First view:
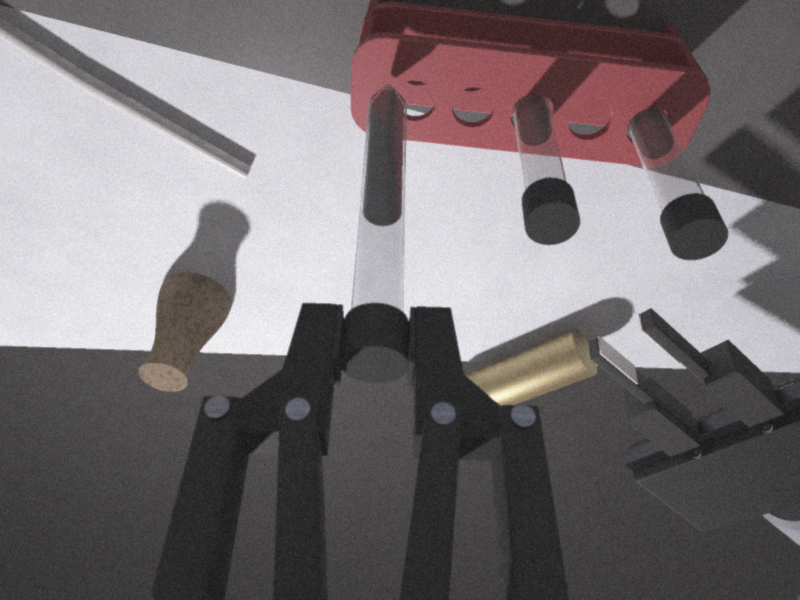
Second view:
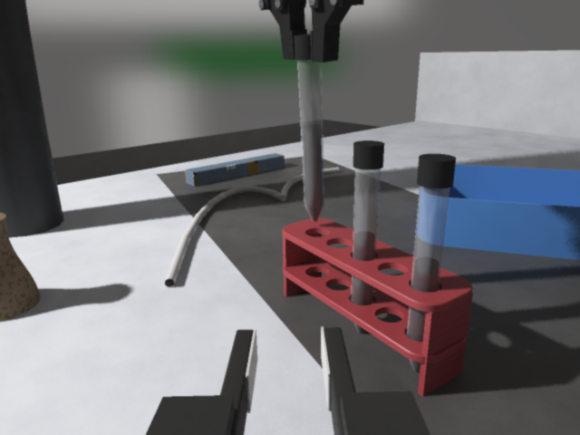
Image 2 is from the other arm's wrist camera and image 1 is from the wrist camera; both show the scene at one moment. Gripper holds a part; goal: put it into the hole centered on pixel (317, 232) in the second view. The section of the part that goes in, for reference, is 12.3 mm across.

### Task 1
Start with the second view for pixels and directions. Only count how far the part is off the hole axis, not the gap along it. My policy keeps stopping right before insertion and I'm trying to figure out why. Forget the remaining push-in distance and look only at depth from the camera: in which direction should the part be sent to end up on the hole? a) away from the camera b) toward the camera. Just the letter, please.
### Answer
b

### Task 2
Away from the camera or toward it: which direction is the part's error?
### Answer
Away from the camera.

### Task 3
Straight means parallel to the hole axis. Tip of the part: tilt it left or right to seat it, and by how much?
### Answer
Left by 2°

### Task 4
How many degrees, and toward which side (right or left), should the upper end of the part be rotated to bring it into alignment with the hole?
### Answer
2° to the right

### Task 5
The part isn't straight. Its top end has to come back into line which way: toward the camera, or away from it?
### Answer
away

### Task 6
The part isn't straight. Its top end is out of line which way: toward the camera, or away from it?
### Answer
toward

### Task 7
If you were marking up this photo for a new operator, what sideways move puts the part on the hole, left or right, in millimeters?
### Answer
Right, 1.4 mm

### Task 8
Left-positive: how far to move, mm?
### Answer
-1.4 mm

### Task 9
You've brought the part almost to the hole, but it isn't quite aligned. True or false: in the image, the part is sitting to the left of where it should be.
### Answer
True
